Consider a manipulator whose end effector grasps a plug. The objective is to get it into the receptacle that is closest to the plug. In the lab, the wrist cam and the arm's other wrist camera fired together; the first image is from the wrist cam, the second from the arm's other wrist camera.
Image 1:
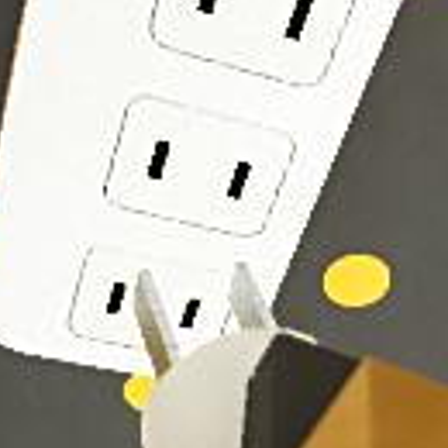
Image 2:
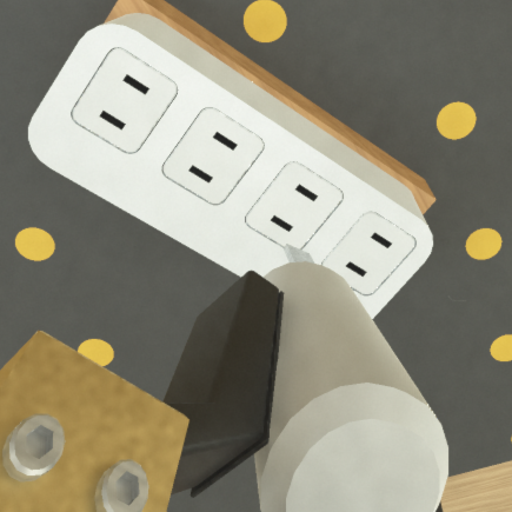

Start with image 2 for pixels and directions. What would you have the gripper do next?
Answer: Swing the plug's tail end 10° left and 15° farther from the camera, pivoting on its tip. Twist it 7° clockwise, as seen from its tail end. Shift the plug 0.0025 m right. Then push it straight in.

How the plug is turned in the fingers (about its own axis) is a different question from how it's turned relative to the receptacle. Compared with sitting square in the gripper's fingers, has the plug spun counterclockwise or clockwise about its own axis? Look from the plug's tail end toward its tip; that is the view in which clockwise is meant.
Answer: Counterclockwise
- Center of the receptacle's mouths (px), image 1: (199, 170)
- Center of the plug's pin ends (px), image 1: (188, 282)
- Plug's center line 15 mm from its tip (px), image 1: (223, 366)
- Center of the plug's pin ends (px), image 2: (284, 275)
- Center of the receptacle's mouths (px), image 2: (294, 208)
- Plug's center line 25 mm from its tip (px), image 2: (304, 331)
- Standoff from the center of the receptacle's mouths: 0.0300 m
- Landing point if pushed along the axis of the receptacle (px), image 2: (285, 208)
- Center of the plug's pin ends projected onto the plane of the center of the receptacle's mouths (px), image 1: (194, 157)
